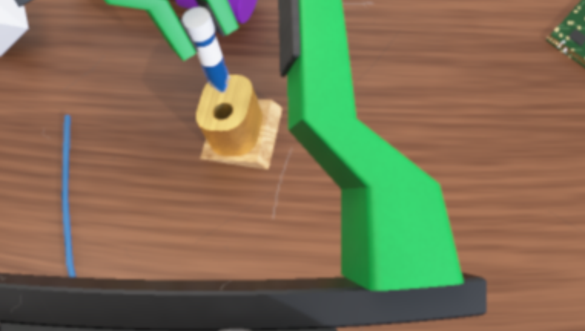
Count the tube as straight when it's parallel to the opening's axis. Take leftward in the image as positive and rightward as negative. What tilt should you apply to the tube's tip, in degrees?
-2.5°
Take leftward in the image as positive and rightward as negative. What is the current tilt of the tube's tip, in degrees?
2.5°
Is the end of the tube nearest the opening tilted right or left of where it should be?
left
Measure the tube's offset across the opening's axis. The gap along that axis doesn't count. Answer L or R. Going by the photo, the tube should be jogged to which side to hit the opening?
L
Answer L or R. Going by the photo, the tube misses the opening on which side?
R
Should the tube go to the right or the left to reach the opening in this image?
The left
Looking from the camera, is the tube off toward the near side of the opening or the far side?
Near side
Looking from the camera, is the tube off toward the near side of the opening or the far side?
Near side
